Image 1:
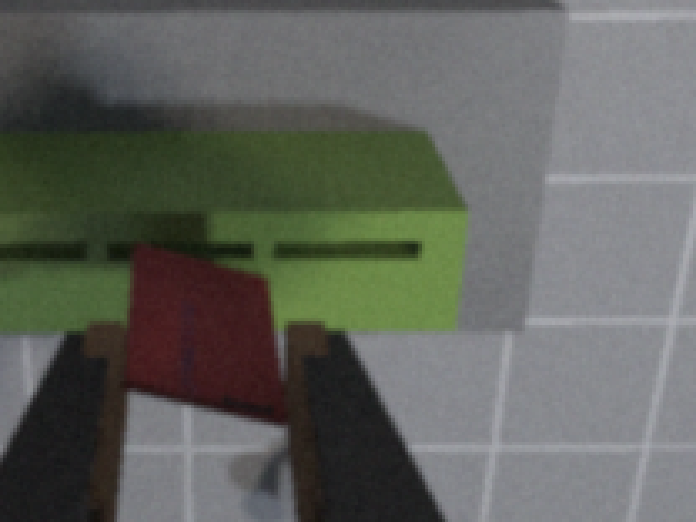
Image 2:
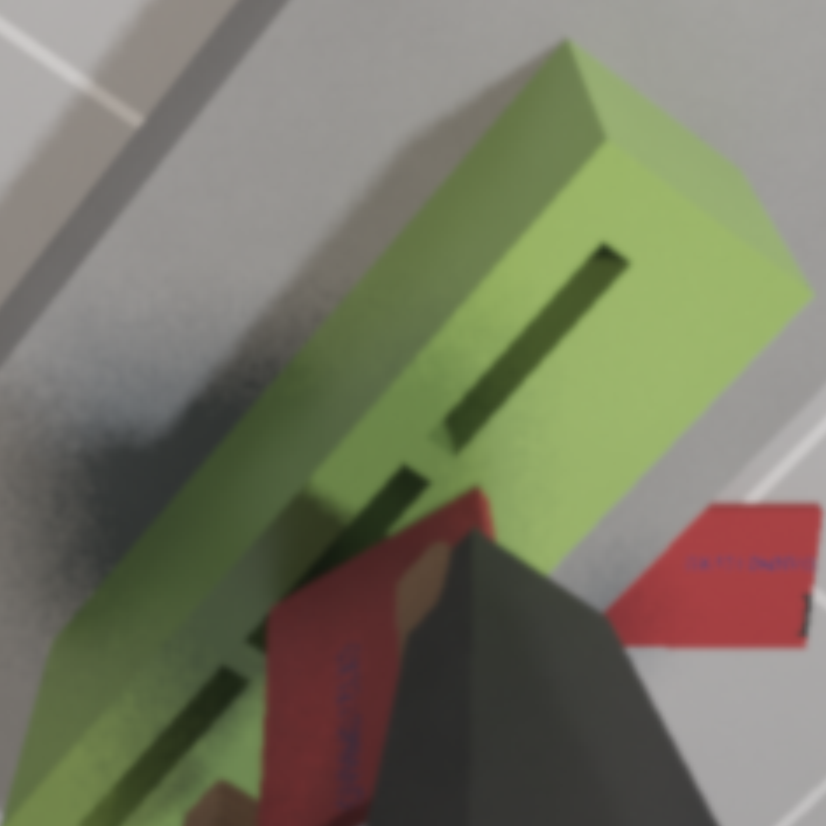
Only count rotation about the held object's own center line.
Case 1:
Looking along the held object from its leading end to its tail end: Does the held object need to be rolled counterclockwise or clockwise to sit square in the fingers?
clockwise
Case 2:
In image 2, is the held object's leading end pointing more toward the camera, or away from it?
away
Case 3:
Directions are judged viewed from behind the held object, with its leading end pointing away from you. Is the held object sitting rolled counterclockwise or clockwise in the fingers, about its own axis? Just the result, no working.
clockwise
